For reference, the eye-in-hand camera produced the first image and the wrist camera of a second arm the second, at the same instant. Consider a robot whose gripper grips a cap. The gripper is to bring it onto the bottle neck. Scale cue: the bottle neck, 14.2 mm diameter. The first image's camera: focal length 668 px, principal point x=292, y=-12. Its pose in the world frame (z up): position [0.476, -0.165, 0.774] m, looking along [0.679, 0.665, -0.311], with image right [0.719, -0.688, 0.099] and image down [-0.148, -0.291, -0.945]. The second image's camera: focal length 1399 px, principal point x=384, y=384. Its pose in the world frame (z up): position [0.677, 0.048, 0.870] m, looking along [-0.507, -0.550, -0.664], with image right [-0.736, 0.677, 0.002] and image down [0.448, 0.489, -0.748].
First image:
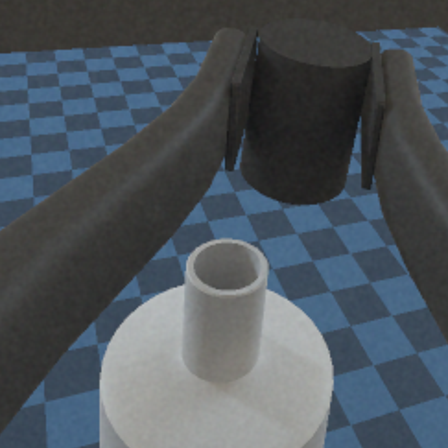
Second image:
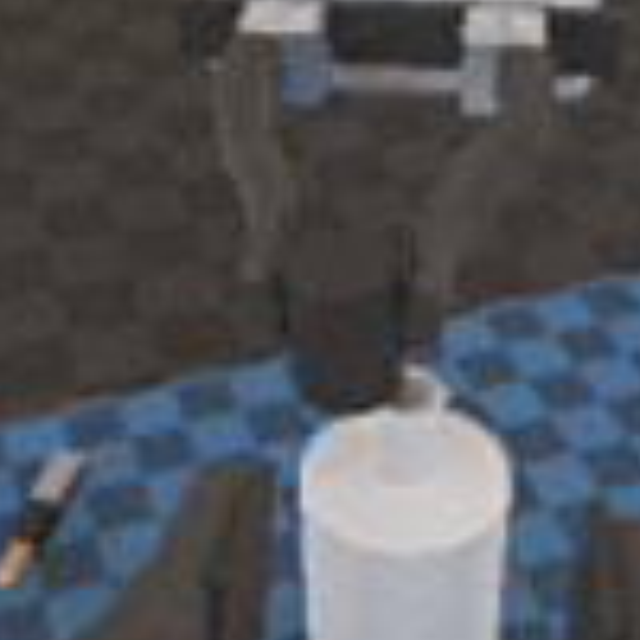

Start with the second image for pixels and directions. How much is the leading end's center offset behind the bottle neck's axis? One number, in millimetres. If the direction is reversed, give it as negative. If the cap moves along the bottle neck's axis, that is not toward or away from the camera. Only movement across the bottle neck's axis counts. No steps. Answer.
-11
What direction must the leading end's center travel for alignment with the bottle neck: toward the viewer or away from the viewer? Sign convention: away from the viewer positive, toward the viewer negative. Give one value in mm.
+11
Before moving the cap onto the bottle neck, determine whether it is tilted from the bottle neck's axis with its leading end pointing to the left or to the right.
Right
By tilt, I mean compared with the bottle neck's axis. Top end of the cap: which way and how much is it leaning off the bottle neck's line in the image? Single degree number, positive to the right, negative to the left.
-3°
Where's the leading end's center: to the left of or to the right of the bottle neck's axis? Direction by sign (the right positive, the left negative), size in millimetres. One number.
-10
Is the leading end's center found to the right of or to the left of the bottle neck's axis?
Left
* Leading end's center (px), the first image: x=292, y=171
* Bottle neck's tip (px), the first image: x=227, y=265
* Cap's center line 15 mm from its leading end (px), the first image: x=306, y=99
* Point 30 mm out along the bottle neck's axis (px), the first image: x=240, y=110
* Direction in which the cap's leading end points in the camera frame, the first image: [-0.16, 0.94, 0.32]
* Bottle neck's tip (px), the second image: x=406, y=392
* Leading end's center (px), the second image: x=350, y=382
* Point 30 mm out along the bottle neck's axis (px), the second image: x=408, y=266
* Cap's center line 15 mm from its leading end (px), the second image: x=344, y=316
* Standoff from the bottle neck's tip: 12 mm
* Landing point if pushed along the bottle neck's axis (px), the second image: x=351, y=432
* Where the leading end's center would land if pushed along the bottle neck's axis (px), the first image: x=286, y=227
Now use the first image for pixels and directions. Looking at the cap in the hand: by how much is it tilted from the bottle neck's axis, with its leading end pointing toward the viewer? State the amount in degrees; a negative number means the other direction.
0
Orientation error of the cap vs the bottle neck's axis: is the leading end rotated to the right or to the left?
Left
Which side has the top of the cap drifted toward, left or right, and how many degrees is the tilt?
Right, 3°
